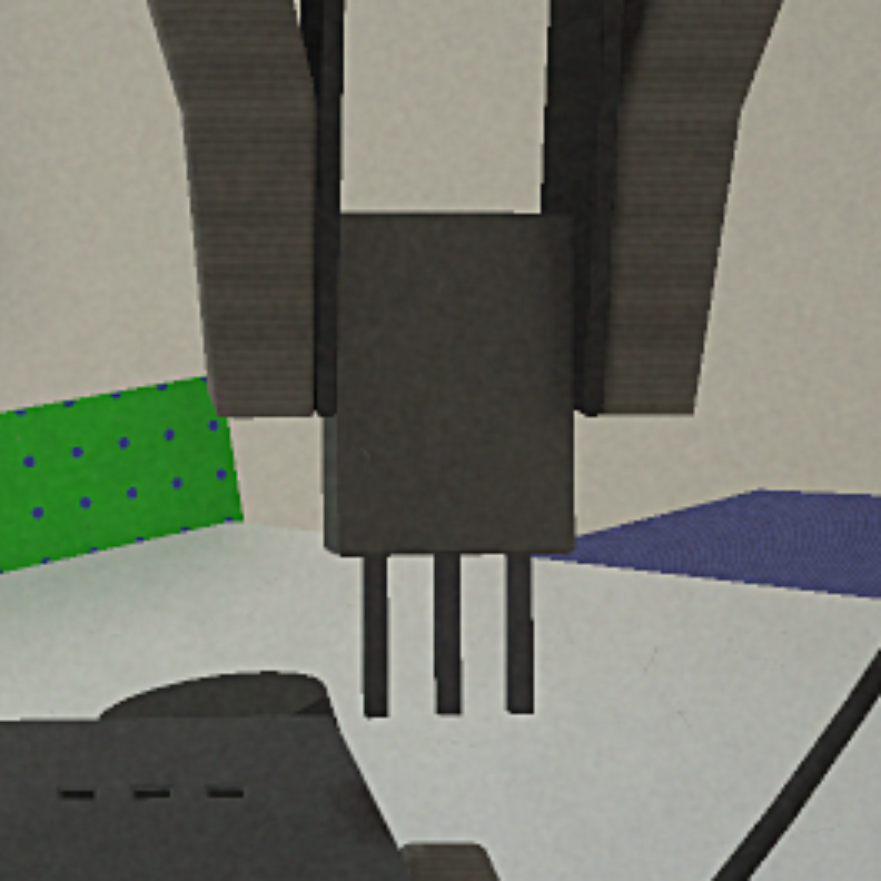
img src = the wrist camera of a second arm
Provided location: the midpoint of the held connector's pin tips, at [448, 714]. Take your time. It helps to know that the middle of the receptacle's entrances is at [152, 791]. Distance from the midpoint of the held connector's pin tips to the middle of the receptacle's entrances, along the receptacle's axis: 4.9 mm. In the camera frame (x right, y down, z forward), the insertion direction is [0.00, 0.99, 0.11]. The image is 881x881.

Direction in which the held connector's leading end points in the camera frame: [0.01, 1.00, 0.01]
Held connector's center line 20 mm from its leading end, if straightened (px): [453, 427]
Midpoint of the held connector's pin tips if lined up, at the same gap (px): [152, 721]

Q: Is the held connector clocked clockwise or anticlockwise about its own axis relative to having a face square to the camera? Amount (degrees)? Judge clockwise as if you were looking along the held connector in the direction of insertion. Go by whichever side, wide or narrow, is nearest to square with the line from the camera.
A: 14° anticlockwise

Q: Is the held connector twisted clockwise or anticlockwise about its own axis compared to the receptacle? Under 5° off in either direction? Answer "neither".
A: neither

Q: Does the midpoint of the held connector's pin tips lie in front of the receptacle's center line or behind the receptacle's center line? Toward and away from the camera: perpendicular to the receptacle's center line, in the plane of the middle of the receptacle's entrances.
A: Behind

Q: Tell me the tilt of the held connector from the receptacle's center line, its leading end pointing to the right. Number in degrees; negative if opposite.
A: +1

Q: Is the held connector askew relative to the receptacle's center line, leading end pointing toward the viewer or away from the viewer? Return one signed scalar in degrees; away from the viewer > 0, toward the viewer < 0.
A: -6

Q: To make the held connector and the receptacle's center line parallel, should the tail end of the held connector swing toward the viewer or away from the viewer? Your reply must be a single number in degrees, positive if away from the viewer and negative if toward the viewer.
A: -6
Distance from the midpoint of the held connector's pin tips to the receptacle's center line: 20.5 mm
